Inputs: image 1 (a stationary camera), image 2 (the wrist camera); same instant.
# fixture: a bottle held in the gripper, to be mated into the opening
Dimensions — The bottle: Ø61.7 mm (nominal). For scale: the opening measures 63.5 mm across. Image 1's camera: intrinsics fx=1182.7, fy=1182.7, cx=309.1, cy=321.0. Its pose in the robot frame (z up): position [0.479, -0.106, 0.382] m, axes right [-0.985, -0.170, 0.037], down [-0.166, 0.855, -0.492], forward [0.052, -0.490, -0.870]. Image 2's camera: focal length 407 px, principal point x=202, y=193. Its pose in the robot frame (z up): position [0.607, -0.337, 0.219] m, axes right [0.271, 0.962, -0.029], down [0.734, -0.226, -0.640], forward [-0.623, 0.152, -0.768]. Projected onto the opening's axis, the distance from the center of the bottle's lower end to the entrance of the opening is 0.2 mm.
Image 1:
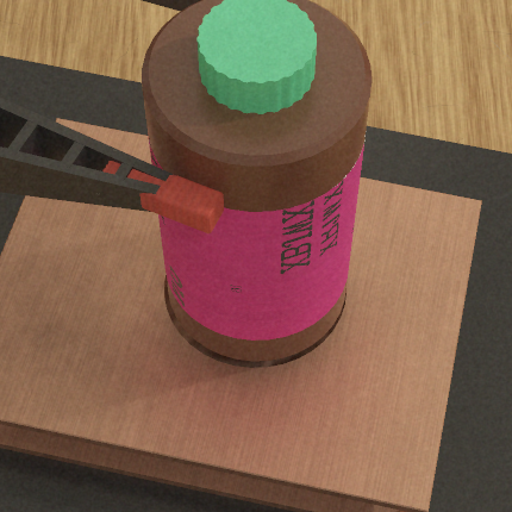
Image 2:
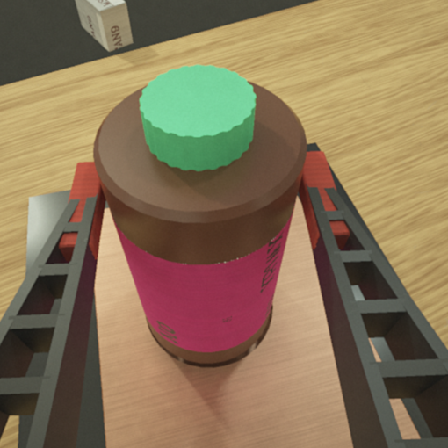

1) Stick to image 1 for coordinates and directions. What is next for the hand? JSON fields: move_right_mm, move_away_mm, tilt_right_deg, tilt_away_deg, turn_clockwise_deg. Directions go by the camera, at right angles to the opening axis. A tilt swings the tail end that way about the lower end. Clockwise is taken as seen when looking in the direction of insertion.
{"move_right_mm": -0.6, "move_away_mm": -0.3, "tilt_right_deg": 0, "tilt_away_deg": 0, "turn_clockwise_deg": 0}
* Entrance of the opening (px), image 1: x=255, y=286
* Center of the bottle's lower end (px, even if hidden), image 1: x=257, y=285
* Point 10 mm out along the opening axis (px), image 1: x=255, y=271
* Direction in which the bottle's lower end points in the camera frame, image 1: [-0.04, 0.49, 0.87]
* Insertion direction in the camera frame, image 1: [-0.04, 0.49, 0.87]
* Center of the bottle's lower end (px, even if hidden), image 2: x=207, y=300
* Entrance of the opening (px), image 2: x=208, y=301
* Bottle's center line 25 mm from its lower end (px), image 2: x=206, y=276
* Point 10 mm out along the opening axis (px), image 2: x=208, y=292
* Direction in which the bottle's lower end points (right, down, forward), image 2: [0.03, 0.64, 0.77]
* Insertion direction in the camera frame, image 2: [0.03, 0.64, 0.77]
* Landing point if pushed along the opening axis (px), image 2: x=207, y=300
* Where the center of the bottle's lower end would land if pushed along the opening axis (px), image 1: x=257, y=285
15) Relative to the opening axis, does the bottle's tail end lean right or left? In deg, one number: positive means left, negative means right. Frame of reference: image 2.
0
